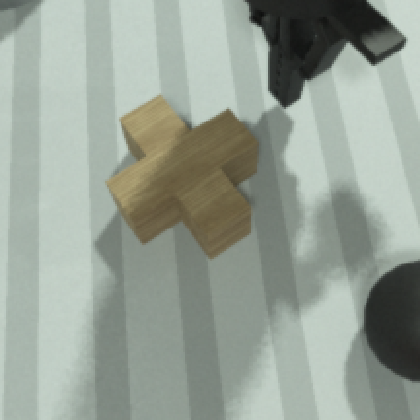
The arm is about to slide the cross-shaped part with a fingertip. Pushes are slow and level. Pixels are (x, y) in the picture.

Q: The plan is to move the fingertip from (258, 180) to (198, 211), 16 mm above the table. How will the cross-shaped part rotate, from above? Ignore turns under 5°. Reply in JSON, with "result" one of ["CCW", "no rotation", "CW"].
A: {"result": "CW"}
